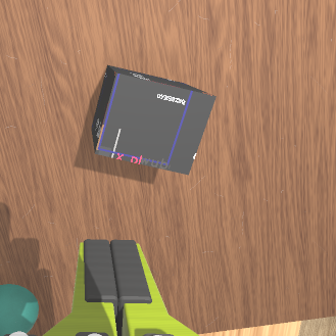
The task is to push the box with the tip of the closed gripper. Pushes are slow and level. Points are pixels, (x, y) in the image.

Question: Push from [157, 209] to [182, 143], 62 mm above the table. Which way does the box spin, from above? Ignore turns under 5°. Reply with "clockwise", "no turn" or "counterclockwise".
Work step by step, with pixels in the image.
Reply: In the image, it goes mostly up.
The center of mass is at [144, 114]. Projected to the push's height, it's at [151, 123].
The push's line passes right of the center of mass.
Pushing up, right of the center of mass, turns it counterclockwise.
Answer: counterclockwise
